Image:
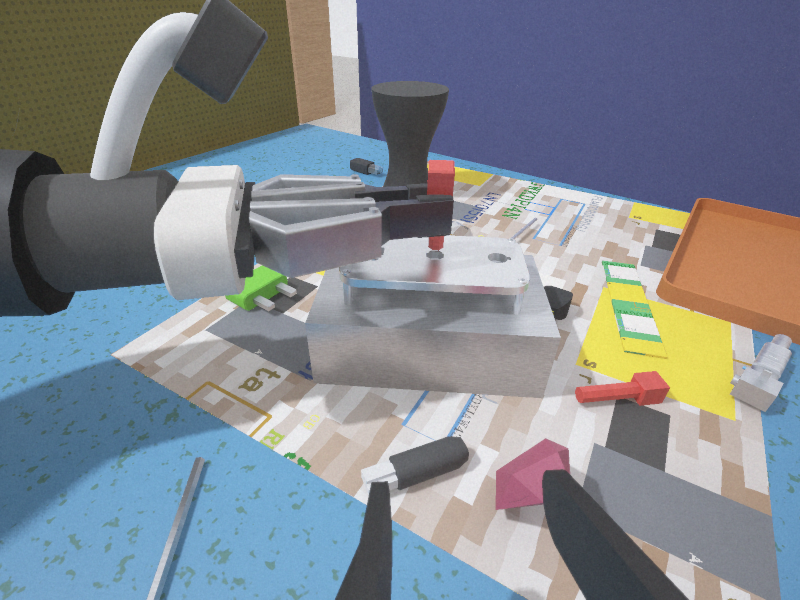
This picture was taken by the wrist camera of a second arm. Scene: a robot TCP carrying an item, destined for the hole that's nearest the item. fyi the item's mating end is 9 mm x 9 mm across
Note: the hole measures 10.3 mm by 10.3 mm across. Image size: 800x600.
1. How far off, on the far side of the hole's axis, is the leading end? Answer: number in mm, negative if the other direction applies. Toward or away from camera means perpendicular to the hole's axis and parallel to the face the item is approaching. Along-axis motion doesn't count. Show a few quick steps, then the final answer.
Leading end at (435, 245), hole at (435, 254)
Gap along the axis ≈ 5.5 mm
Pushed straight in, it lands at (435, 253)
Its miss has a component of 1.4 px away from the camera
Scale that way ≈ 0.83 px/mm
Offset = 1.4 / 0.83 = 1.7 mm
So: 1.7
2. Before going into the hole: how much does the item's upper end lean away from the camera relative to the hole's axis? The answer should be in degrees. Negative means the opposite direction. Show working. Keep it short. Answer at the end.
Leading end at (435, 245)
50 mm back along its center line: (441, 168)
If it were straight, that would be at (441, 163)
The difference has a component of 4.2 px toward the camera
At about 0.64 px/mm, that's 4.2 / 0.64 = 6.6 mm
Its upper end leans asin(6.6 / 50) = 8° that way, so its leading end points away from the camera
So: -8
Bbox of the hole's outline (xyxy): [426, 250, 443, 259]
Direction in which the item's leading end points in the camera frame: [0.00, 0.73, 0.69]
